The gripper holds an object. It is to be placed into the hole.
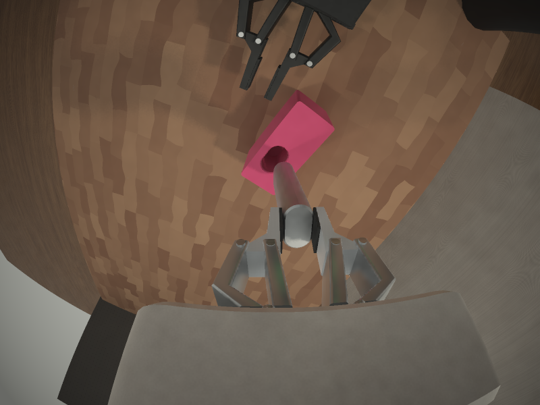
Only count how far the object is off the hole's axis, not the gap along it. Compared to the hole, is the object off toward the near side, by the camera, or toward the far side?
Toward the far side, 6.2 mm.
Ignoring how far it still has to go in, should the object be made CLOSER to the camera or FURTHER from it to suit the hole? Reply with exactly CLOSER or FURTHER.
CLOSER
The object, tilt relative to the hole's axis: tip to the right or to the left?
left
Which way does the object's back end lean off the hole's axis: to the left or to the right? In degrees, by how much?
right, 6°
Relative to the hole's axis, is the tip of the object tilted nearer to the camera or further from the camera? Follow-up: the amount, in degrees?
further, 12°
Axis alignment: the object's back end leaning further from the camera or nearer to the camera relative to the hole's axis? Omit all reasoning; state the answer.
nearer
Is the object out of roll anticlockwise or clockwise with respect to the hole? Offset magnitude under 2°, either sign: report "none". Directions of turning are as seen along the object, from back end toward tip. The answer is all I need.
anticlockwise
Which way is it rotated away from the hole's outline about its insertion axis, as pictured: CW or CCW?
CCW
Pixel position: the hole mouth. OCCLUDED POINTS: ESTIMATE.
(274, 159)
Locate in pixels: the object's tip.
(283, 177)
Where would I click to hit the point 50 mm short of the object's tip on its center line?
(289, 199)
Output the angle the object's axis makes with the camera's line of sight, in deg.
21°
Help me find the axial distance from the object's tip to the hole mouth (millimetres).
22.7 mm
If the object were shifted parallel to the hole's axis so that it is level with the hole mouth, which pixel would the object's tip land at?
(283, 165)
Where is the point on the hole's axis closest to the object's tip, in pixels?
(273, 170)
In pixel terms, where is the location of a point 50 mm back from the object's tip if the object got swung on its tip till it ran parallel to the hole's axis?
(281, 210)
